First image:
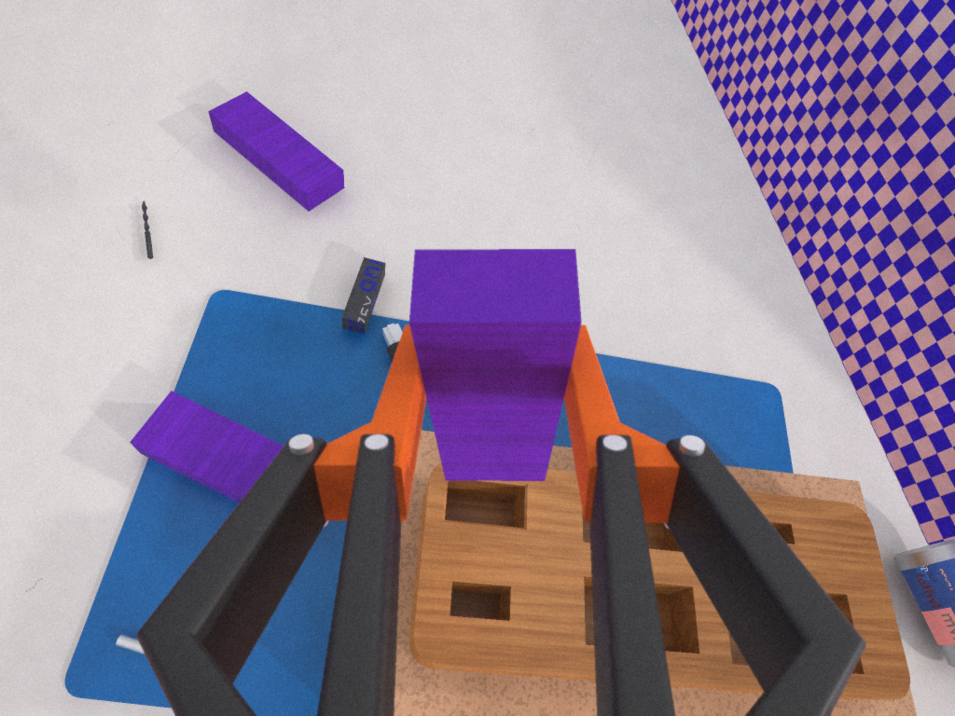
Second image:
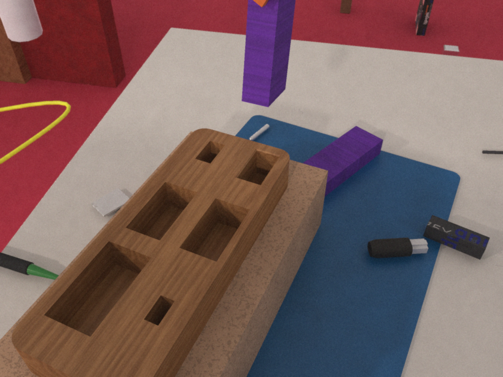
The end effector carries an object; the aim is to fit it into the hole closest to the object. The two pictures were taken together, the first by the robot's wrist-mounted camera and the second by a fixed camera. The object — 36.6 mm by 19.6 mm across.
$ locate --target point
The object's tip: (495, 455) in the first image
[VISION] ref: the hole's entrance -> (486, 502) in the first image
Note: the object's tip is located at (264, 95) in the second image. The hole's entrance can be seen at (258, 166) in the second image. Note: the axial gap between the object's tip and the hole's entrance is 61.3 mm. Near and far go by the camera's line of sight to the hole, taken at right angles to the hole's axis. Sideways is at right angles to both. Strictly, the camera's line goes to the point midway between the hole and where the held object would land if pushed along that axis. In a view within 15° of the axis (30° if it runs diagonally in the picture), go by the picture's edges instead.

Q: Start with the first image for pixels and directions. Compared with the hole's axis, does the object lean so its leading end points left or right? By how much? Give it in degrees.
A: Right, 9.3°

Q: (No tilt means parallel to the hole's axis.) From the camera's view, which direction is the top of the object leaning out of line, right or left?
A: Left

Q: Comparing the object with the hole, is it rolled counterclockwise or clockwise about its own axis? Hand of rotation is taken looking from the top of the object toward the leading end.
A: Counterclockwise
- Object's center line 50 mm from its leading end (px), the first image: (495, 399)
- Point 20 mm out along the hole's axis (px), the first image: (494, 489)
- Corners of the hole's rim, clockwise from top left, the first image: (448, 477), (525, 485), (524, 527), (444, 519)
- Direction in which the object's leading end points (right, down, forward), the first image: [0.03, 0.48, 0.88]
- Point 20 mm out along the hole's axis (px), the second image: (258, 146)
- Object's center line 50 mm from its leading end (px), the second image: (270, 23)
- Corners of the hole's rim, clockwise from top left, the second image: (256, 149), (279, 155), (260, 184), (236, 176)
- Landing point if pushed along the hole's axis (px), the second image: (262, 160)
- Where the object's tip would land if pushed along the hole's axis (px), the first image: (470, 499)
